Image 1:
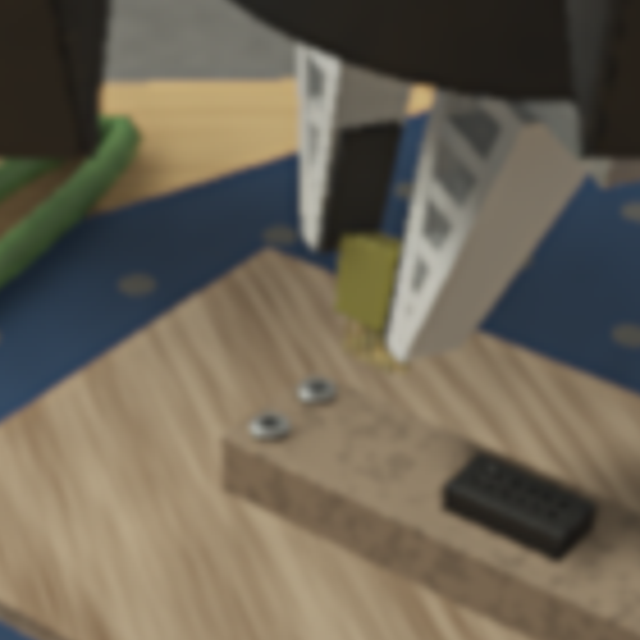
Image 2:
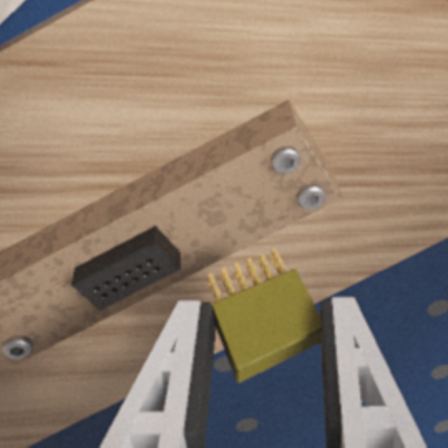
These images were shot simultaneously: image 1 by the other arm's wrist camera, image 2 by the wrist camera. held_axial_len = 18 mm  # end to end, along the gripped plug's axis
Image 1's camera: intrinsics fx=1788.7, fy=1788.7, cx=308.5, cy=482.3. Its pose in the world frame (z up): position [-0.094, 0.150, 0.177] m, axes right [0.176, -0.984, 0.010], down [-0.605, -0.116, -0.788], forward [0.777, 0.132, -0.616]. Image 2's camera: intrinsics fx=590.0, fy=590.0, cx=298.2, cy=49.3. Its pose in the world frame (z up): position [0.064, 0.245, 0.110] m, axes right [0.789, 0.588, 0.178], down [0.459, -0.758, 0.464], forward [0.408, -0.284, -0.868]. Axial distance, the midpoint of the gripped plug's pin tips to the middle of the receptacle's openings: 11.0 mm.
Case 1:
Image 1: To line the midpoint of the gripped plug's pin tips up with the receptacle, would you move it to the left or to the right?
Right
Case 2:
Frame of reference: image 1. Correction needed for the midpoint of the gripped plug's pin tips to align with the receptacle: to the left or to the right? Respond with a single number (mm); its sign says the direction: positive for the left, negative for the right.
-22
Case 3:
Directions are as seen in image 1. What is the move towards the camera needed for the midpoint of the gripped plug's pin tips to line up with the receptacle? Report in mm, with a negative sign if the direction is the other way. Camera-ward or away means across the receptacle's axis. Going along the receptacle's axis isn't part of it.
14
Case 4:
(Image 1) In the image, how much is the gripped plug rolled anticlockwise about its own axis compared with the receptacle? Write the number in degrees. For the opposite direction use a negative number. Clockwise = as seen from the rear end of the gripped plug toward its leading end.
-27
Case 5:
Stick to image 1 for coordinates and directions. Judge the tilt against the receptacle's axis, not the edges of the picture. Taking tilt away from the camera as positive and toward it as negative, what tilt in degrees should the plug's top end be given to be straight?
-21°
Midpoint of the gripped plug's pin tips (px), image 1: (374, 363)
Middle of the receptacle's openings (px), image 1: (519, 491)
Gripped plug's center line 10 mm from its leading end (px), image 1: (381, 295)
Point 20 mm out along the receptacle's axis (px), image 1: (531, 375)
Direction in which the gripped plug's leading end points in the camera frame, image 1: [-0.10, 0.95, 0.29]
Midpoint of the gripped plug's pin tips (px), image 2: (242, 265)
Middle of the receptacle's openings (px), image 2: (126, 278)
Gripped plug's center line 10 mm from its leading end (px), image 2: (263, 313)
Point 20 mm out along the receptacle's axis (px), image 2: (118, 368)
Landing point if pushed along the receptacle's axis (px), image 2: (237, 223)
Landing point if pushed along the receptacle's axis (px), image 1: (372, 424)
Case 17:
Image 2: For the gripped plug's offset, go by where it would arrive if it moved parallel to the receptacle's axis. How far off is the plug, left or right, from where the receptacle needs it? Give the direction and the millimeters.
22 mm right
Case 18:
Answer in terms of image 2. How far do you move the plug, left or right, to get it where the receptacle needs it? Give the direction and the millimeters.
22 mm left
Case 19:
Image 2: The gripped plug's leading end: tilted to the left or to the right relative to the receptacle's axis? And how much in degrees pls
Left, 17 deg
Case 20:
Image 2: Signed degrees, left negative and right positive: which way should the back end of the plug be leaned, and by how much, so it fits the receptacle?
-17°
